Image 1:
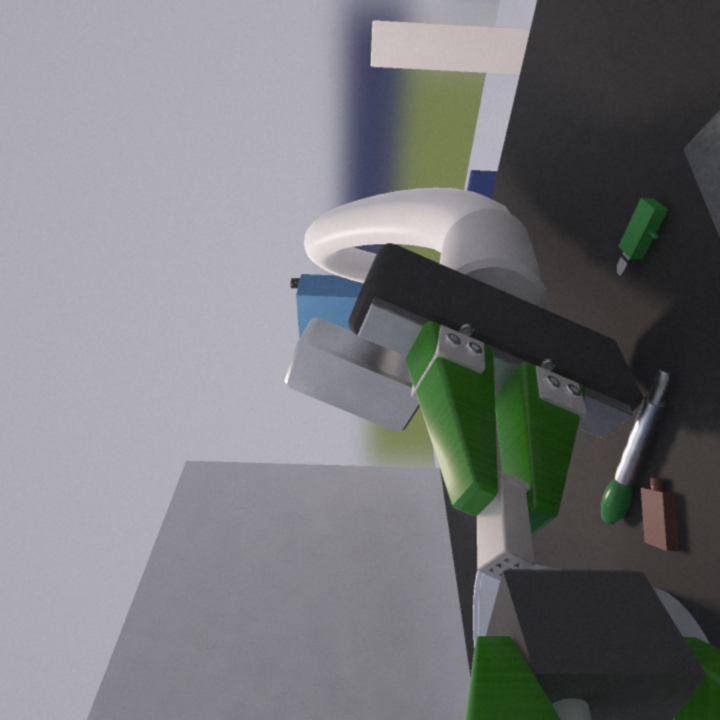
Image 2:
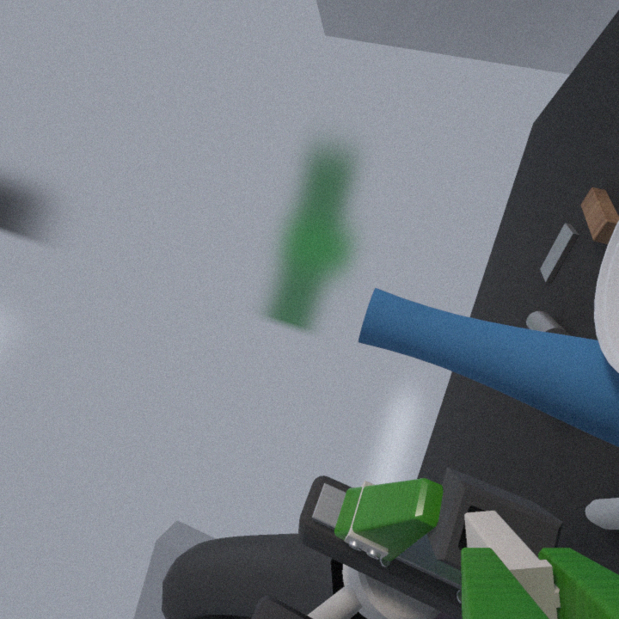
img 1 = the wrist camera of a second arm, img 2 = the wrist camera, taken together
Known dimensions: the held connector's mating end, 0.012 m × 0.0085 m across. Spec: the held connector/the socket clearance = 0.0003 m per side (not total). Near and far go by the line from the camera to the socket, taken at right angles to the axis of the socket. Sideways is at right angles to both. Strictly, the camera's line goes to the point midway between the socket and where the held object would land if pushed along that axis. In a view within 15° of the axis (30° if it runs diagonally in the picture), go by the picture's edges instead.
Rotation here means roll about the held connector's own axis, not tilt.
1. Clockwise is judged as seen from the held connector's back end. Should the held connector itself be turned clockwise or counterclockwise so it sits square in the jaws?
clockwise
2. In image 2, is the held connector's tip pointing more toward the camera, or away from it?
away
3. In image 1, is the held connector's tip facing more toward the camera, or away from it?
toward
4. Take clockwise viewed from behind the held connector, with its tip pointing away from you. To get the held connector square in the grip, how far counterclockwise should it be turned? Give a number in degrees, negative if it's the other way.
-5
